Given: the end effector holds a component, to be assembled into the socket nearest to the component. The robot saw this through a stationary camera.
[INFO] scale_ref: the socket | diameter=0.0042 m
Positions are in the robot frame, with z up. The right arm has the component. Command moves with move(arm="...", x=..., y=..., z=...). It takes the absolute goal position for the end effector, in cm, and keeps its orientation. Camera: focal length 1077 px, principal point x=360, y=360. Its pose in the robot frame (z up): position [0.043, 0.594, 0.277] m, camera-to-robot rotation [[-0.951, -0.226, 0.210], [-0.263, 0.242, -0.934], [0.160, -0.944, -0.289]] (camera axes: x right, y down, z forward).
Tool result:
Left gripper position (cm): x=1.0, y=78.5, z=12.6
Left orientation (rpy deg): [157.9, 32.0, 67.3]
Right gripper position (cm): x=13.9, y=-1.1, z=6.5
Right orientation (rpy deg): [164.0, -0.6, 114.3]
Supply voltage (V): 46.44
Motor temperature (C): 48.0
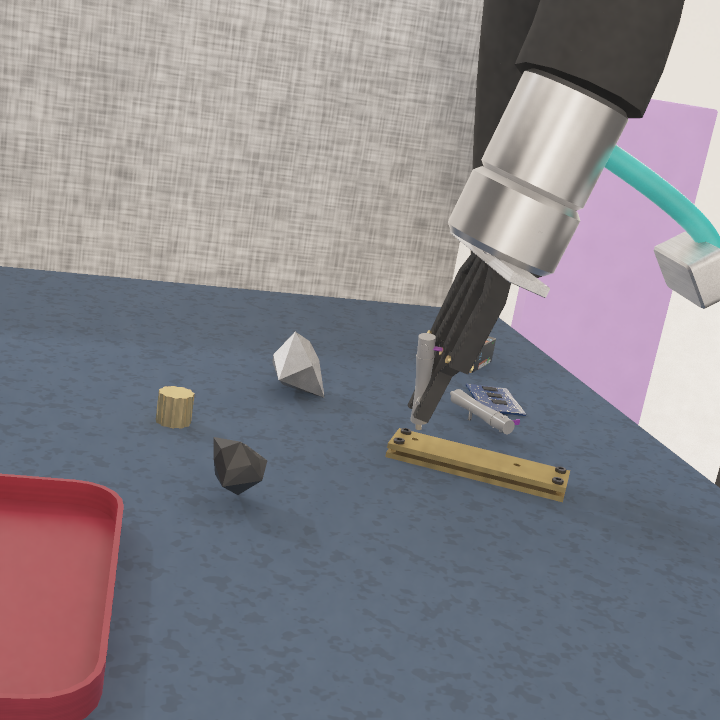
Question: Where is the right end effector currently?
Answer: x=13.9, y=-1.1, z=6.5

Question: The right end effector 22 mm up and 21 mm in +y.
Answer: move(arm="right", x=13.9, y=1.0, z=8.7)
